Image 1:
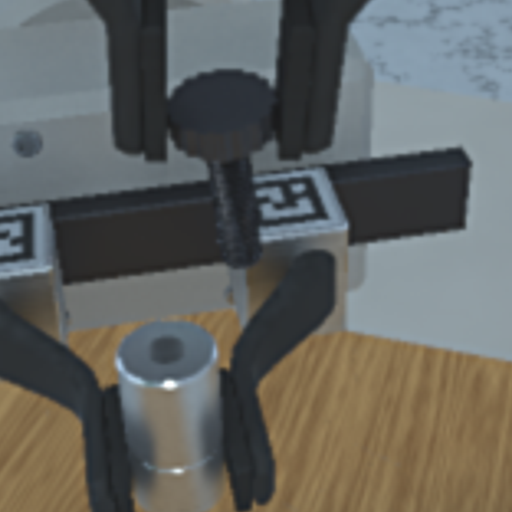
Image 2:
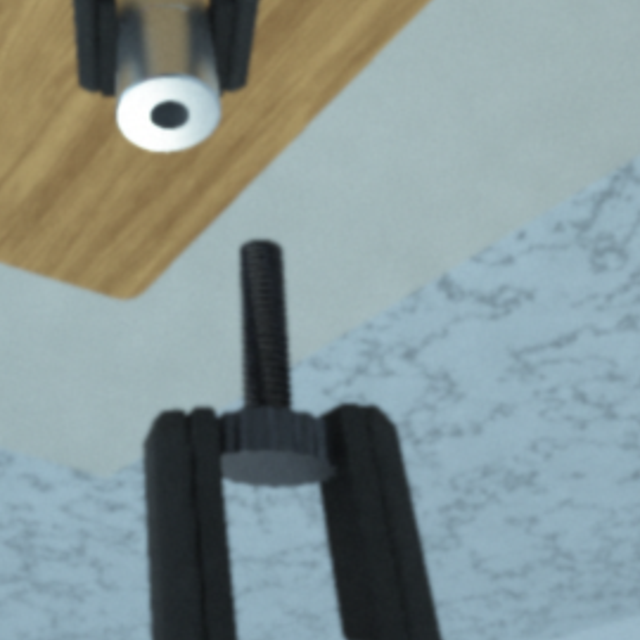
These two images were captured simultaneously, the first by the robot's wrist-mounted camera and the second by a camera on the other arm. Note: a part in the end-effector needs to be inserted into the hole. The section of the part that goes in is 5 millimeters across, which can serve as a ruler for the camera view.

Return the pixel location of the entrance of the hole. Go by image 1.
(166, 349)
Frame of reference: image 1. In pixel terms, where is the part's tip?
(242, 255)
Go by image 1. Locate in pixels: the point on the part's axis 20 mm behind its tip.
(223, 121)
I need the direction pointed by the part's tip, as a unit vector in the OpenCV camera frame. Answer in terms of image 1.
[0.12, 0.80, 0.59]
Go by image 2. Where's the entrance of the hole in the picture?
(168, 115)
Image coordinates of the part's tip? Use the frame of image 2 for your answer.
(261, 249)
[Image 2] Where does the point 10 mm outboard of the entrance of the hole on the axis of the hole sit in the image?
(172, 175)
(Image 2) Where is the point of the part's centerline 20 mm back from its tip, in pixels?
(269, 437)
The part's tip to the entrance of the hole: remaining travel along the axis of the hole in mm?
17 mm
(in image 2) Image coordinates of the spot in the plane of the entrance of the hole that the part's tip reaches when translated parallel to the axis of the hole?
(243, 142)
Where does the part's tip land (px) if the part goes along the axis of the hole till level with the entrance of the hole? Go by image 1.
(248, 364)
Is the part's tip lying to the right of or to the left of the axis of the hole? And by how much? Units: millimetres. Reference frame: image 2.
Right, 9 mm
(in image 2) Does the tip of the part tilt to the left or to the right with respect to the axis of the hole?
Right
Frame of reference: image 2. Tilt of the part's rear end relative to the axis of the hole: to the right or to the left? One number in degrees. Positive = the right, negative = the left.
-6
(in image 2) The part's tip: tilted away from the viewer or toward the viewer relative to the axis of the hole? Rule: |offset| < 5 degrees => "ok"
Toward
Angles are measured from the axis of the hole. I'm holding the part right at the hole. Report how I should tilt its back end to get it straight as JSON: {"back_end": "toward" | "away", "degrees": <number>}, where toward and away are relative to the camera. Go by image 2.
{"back_end": "toward", "degrees": 7}
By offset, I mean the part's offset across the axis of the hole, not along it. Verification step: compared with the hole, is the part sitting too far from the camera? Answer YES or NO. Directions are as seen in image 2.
YES
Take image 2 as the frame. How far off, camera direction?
6 mm too far from the camera.
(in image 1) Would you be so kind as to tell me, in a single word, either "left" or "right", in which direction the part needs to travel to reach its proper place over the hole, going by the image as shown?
left
